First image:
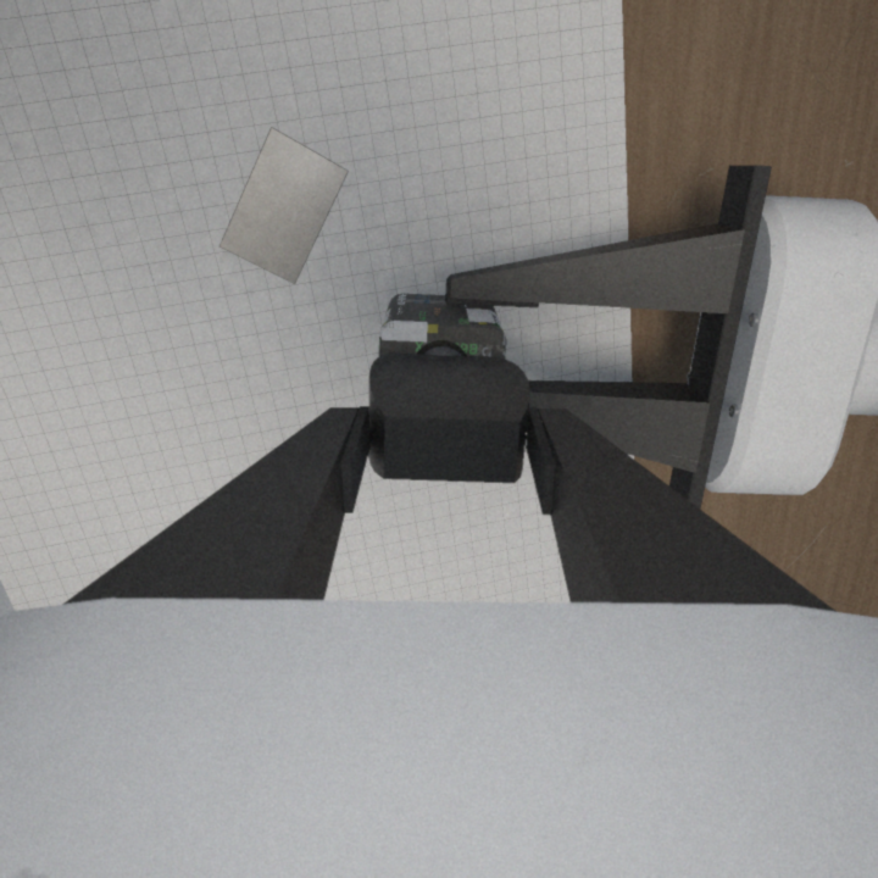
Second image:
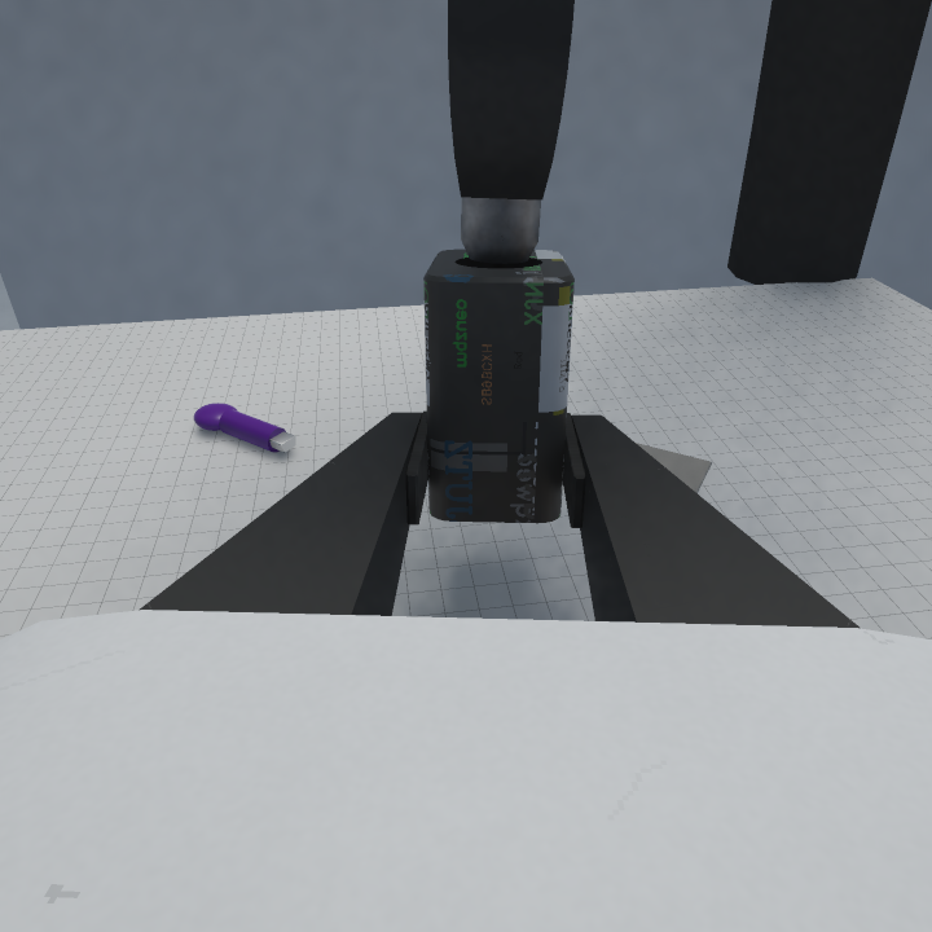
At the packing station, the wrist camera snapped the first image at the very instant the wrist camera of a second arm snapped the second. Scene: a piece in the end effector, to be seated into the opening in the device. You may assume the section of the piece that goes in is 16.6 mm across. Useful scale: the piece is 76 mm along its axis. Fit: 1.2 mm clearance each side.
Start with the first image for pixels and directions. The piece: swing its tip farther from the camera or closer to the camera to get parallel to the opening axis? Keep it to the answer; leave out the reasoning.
closer

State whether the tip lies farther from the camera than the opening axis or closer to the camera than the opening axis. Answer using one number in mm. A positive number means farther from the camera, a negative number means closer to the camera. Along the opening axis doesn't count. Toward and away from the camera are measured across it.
0.1

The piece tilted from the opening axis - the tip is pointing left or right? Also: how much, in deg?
1° left
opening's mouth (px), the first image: [441, 367]
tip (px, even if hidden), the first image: [441, 368]
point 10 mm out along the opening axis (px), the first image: [441, 376]
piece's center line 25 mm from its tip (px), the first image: [443, 389]
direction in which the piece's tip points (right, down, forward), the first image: [-0.03, -0.34, 0.94]
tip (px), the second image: [498, 258]
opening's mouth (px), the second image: [498, 261]
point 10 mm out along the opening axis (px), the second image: [499, 212]
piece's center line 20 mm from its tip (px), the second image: [503, 157]
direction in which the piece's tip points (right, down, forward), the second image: [-0.03, 0.91, 0.42]
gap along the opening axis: 0.7 mm
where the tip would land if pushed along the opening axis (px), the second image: [498, 261]
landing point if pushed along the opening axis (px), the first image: [441, 368]
